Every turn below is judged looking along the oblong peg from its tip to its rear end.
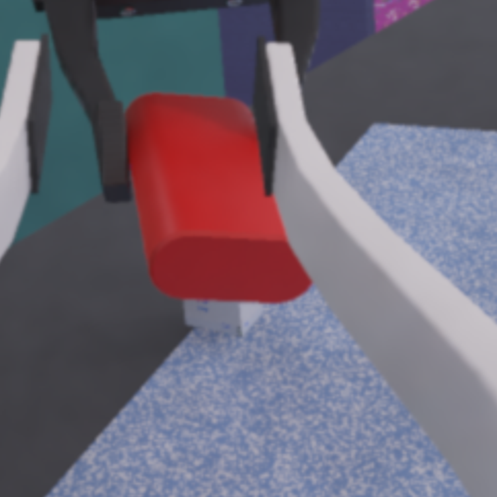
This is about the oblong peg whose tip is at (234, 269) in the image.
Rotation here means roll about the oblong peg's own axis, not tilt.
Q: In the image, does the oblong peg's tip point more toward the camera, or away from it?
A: toward
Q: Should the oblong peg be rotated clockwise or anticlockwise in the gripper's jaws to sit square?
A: anticlockwise
